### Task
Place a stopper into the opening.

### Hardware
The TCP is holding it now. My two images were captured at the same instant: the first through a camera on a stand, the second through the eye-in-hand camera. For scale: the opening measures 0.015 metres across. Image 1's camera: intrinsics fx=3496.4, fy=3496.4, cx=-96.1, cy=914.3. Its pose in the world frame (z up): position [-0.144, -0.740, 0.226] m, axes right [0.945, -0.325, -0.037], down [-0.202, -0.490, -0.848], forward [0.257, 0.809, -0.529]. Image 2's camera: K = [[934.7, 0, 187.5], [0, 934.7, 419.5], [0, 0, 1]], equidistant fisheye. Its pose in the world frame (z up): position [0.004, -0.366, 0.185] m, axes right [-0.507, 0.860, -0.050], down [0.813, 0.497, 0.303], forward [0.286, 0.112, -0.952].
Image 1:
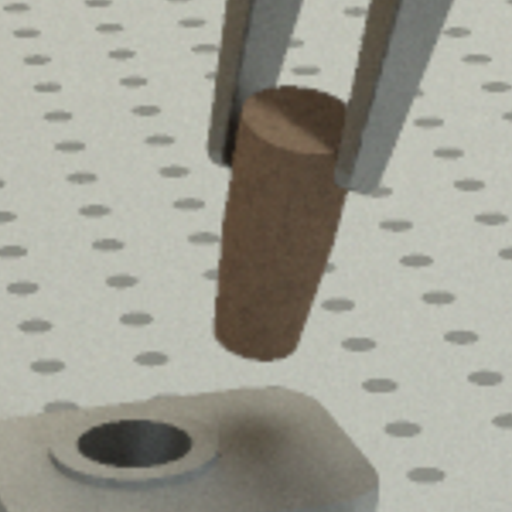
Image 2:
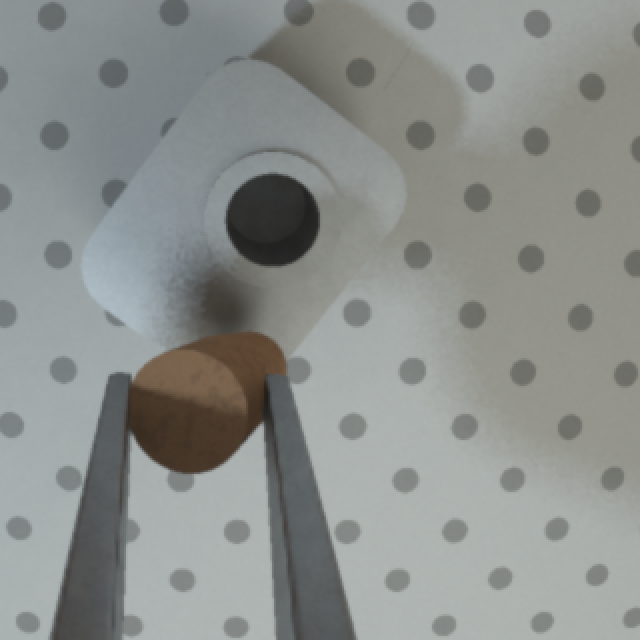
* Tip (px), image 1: (255, 335)
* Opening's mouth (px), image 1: (134, 443)
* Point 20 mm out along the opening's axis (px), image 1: (134, 297)
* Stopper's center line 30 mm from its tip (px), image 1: (298, 139)
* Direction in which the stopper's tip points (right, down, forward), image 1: [-0.11, 0.70, 0.70]
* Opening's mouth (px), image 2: (272, 220)
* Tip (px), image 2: (251, 367)
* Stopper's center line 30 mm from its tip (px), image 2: (192, 407)
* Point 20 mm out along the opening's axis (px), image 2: (278, 234)
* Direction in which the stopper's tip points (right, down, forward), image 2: [0.30, -0.22, 0.93]
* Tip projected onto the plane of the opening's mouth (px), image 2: (250, 355)
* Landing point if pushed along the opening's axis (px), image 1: (254, 393)

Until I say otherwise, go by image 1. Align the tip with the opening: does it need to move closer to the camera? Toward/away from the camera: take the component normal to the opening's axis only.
Yes

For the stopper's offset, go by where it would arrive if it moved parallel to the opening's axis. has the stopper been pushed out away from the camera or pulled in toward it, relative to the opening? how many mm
pushed out away from the camera, 16 mm

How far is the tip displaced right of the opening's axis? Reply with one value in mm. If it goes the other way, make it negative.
16

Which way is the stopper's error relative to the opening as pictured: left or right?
Right

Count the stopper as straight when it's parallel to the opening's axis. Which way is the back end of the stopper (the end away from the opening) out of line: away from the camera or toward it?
Toward it

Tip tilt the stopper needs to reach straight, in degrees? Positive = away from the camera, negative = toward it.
-12°

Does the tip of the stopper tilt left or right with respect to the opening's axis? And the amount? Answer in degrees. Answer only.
Left, 9 degrees

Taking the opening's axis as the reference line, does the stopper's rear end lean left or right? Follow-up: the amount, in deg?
Right, 9 degrees
